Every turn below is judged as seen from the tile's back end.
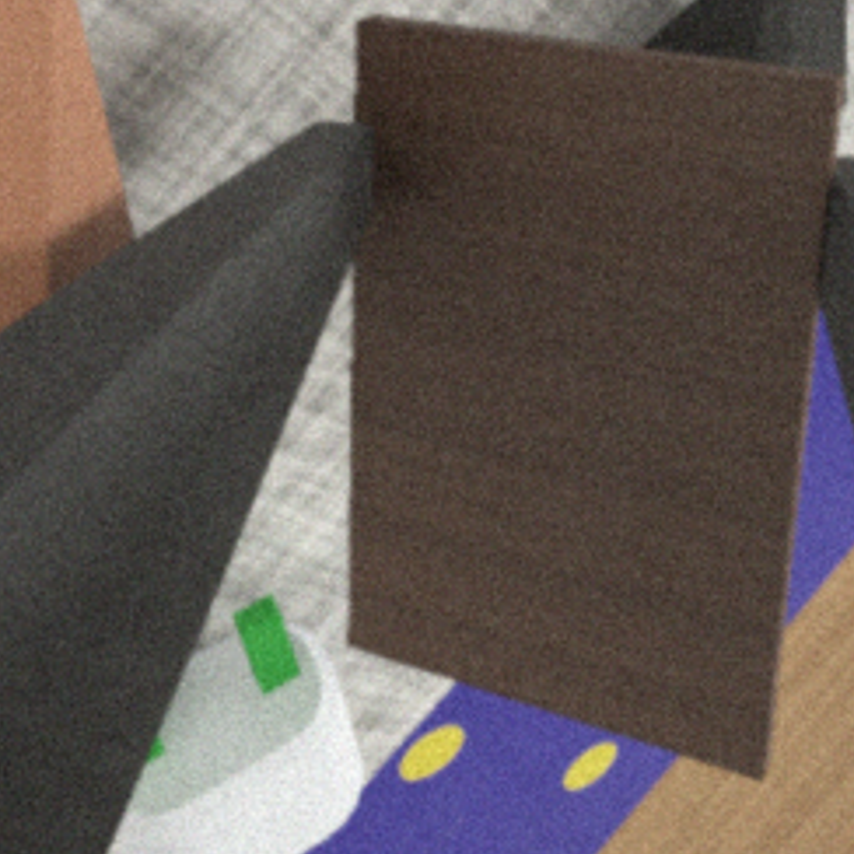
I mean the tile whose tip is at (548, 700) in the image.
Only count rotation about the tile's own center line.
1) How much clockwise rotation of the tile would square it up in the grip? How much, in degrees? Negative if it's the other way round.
-18
